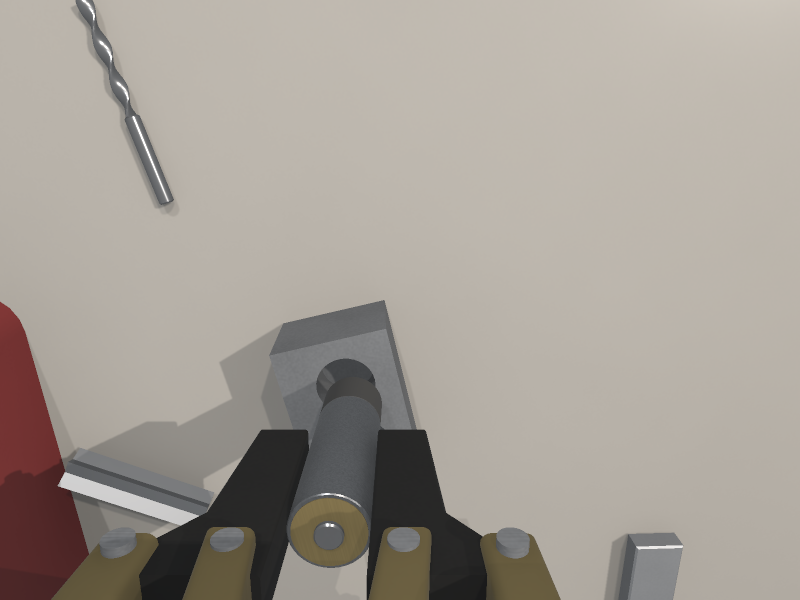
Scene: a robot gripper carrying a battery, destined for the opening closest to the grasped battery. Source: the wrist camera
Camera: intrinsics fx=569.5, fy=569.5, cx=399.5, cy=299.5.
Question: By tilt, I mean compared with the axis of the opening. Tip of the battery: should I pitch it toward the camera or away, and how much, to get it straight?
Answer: Toward, 3°

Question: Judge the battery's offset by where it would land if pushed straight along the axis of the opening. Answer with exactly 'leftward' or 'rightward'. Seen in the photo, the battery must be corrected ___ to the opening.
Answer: leftward

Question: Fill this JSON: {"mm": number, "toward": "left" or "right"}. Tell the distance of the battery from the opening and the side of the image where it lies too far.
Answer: {"mm": 2.3, "toward": "right"}

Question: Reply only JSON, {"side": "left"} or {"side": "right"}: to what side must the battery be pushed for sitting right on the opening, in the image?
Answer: {"side": "left"}

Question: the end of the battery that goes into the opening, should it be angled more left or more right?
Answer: left

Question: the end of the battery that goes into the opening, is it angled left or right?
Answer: right
